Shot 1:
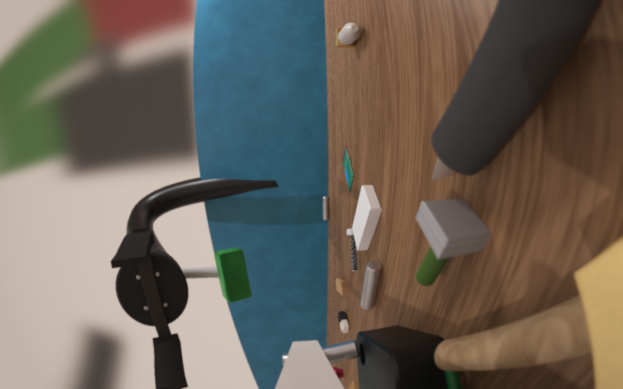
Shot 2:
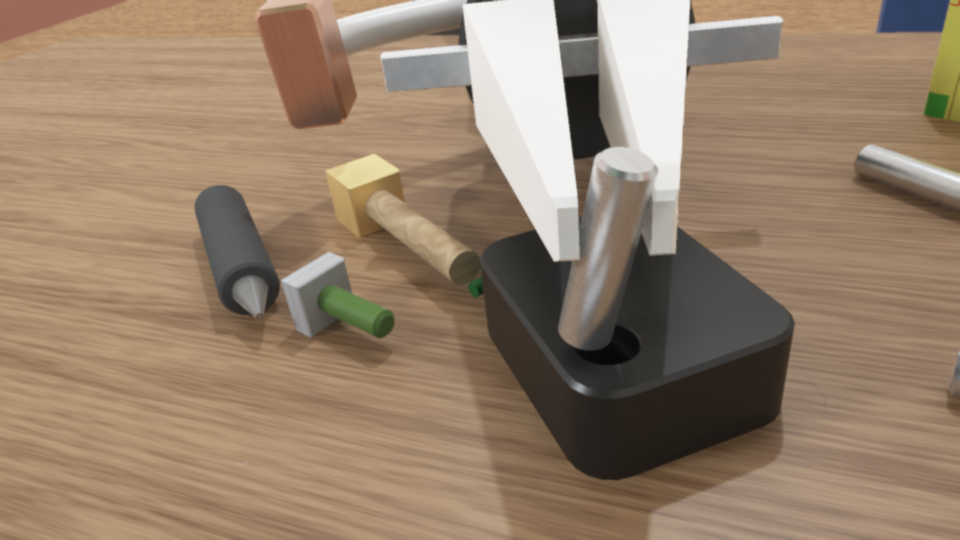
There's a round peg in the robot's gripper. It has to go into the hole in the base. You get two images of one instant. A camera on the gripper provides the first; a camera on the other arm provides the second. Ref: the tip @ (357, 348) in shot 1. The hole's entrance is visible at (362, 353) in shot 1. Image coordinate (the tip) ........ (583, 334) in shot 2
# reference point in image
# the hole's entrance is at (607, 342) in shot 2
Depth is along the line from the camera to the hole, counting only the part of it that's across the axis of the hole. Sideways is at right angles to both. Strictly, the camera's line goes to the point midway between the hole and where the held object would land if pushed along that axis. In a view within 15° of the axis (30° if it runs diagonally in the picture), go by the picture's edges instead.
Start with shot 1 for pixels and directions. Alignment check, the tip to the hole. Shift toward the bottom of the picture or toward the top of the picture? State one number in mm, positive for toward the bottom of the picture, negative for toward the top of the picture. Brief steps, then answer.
Tip at (357, 348), hole at (362, 353)
Gap along the axis ≈ 2.8 mm
Pushed straight in, it lands at (362, 347)
Its miss has a component of 6.5 px toward the top of the picture
Scale that way ≈ 1.55 px/mm
Offset = 6.5 / 1.55 = 4.2 mm
Answer: 4.2
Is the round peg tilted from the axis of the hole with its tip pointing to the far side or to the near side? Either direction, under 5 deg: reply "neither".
near side
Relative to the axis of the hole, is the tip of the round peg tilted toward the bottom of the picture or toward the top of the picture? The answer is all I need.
up
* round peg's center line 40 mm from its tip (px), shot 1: (292, 361)
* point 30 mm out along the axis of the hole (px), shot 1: (312, 359)
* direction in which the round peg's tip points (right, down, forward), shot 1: [0.97, -0.25, -0.01]
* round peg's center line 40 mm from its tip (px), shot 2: (622, 181)
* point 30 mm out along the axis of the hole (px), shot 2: (605, 228)
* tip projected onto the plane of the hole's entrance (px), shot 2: (584, 344)
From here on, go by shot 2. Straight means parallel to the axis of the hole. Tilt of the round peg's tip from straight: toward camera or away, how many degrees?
Away, 3°
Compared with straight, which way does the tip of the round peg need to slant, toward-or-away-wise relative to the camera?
Toward the camera
